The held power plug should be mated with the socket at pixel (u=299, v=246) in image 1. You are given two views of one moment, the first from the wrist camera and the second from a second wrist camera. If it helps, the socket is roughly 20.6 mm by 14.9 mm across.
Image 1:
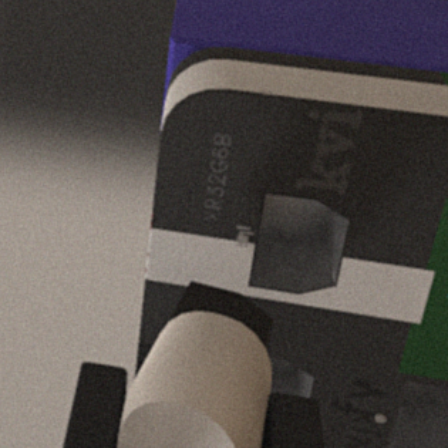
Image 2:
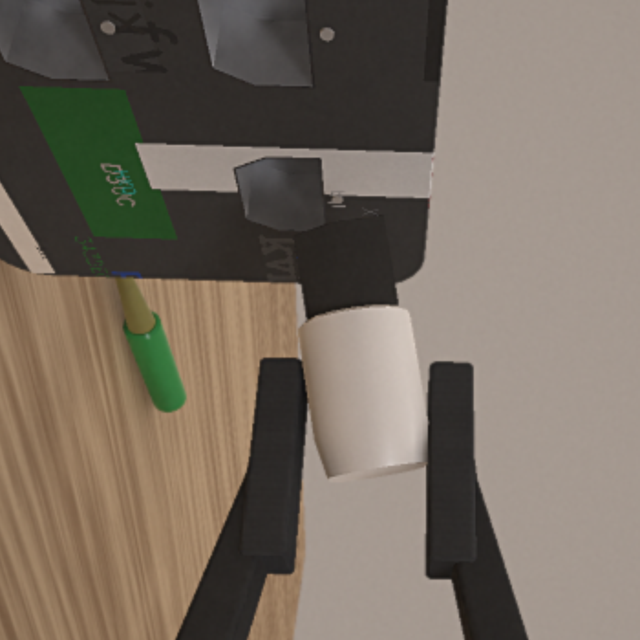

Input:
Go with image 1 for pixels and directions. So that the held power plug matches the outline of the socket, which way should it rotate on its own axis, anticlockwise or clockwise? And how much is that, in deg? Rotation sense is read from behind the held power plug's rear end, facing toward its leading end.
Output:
clockwise, 1°
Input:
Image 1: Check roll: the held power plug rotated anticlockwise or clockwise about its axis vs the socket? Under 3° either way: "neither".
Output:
neither
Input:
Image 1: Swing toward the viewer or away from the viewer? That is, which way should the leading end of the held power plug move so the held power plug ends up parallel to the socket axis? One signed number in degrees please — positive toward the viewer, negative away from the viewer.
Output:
18
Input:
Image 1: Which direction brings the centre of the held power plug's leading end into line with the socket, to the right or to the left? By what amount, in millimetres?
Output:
right, 13.7 mm
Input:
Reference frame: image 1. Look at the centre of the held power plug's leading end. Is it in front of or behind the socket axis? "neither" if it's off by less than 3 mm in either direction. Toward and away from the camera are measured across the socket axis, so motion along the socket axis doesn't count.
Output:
behind
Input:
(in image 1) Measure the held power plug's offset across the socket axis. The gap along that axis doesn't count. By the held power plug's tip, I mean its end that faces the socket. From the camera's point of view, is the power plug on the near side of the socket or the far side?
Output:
The far side.
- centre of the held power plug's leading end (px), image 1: (225, 346)
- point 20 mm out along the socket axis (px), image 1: (309, 326)
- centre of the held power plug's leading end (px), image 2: (340, 242)
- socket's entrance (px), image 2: (281, 196)
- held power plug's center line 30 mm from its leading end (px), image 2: (369, 422)
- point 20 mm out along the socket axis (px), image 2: (271, 289)
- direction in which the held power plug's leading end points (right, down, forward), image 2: [-0.16, -0.97, 0.17]
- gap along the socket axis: 16.9 mm
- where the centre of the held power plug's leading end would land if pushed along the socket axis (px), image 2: (345, 161)
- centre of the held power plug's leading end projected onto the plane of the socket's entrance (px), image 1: (225, 279)
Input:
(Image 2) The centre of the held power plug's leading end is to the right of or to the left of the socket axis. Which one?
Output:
right
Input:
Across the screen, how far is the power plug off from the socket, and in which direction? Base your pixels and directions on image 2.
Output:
10.8 mm to the right
